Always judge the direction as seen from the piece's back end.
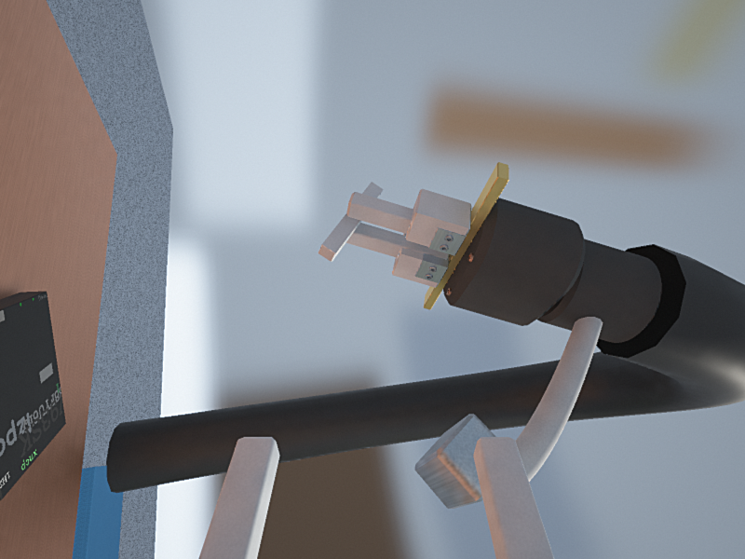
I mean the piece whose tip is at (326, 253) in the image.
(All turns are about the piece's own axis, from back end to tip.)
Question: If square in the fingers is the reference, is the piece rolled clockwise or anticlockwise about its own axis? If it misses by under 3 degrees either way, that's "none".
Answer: Anticlockwise
